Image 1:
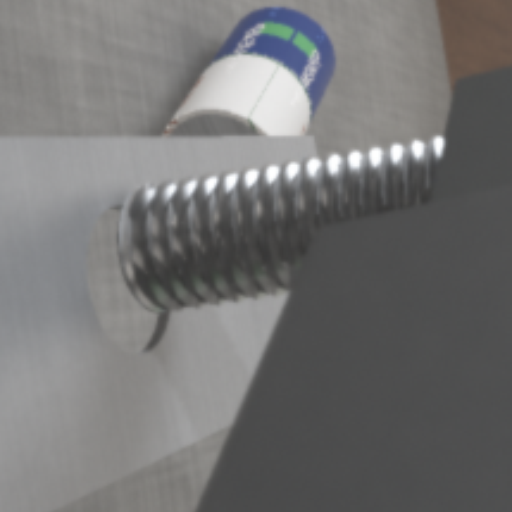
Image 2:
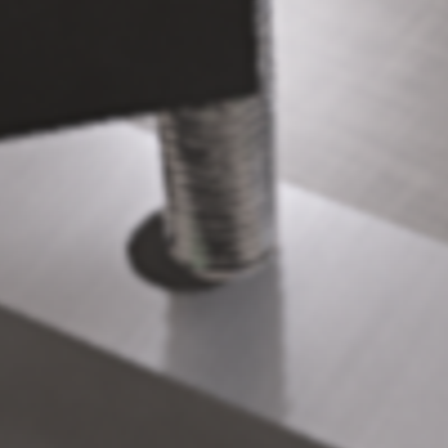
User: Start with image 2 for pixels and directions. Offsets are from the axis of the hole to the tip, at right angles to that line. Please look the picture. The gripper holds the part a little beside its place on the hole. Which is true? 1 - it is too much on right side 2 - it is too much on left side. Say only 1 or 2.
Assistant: 1
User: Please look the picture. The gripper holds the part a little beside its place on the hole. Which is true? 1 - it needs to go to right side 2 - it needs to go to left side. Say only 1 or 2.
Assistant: 2
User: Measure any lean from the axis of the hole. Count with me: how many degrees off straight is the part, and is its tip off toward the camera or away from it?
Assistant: 4 degrees, away from the camera.
